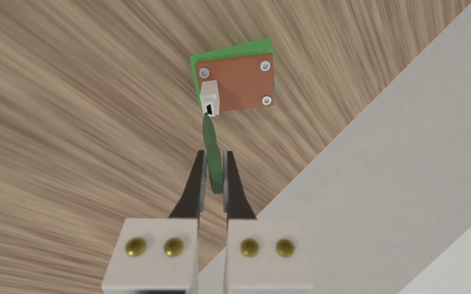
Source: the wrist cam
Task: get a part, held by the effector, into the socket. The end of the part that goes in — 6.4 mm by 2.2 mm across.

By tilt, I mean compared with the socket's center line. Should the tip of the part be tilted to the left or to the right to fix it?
The tip should be tilted to the right.
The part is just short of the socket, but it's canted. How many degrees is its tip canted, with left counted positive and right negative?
+6.3°
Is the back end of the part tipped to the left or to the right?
right
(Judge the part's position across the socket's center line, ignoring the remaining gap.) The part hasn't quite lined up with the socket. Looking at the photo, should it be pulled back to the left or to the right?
It should be pulled back to the right.
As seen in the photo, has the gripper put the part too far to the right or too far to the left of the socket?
It has put it too far to the left.
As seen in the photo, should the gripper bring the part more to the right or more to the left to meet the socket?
It should bring it more to the right.
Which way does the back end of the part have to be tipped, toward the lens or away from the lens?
Away from the lens
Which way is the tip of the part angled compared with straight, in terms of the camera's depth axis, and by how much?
Away from the camera, 6.5°
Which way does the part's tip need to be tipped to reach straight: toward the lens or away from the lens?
Toward the lens, by 6.5°.
